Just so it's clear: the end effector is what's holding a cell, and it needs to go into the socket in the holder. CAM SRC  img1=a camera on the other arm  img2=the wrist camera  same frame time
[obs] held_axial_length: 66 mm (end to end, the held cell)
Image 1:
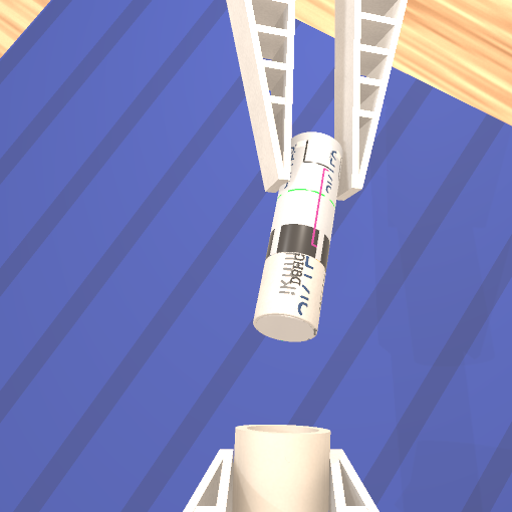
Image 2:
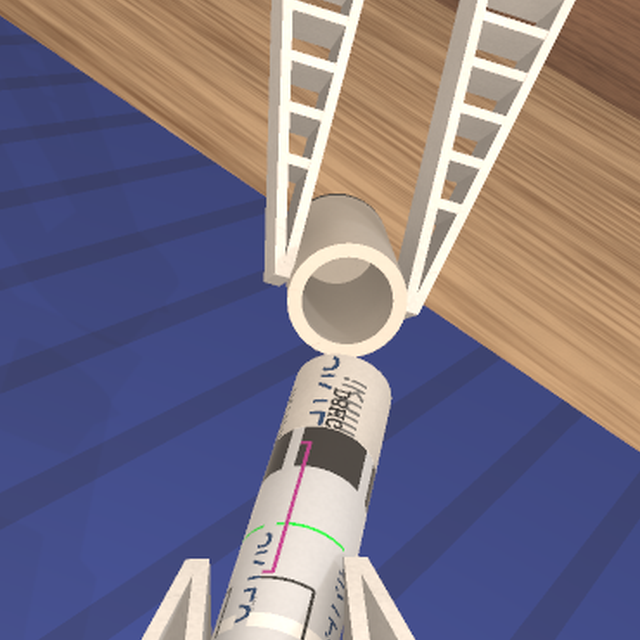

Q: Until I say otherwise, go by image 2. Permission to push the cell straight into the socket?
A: No. Swing the cell's tail end 16° to the right and 16° toward the viewer, pivoting on its tip. Shift the cell 4 mm to the right and 8 mm toward the viewer. Then guide it straight in.
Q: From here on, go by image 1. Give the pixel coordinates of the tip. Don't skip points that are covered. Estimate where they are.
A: [284, 329]
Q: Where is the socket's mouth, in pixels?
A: [282, 429]
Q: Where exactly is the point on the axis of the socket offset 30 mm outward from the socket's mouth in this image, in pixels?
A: [286, 314]
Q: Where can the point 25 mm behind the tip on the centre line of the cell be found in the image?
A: [297, 253]
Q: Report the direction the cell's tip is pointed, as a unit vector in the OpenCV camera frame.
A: [-0.16, 0.86, -0.48]
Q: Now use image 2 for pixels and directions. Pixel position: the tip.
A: [343, 390]
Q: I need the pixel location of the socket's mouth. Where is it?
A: [347, 301]
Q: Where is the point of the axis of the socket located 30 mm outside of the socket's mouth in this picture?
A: [357, 353]
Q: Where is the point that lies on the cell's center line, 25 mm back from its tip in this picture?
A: [317, 487]
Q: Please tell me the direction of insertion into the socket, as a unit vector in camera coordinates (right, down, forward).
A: [-0.02, -0.25, 0.97]
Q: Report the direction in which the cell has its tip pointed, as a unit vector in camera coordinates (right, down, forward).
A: [0.21, -0.54, 0.82]
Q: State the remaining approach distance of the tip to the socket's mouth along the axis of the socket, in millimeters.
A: 27 mm
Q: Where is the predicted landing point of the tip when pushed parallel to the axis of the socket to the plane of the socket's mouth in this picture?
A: [335, 341]
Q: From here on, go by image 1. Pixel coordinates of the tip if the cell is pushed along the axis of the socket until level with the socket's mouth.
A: [281, 425]
